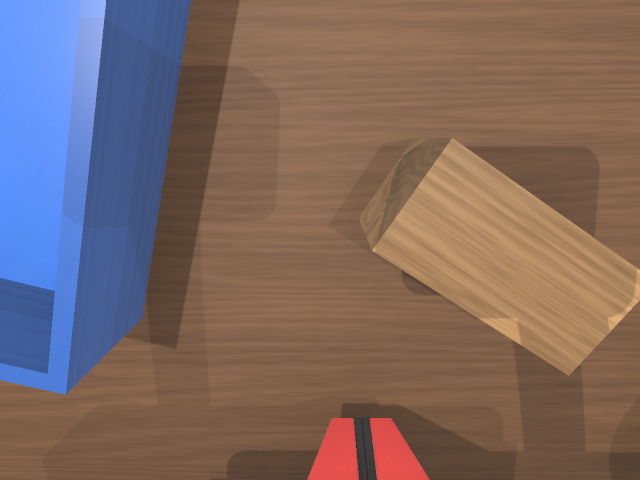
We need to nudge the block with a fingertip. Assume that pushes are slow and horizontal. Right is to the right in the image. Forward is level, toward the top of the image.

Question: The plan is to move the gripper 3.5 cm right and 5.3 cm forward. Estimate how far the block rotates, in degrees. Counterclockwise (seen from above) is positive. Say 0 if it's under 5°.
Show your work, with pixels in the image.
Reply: The push goes from (360, 436) to (504, 263).
In the image, it goes mostly up.
The center of mass is at (483, 244). Projected to the push's height, it's at (472, 236).
The push's line passes right of the center of mass.
Pushing up, right of the center of mass, turns it counterclockwise.
Answer: 38
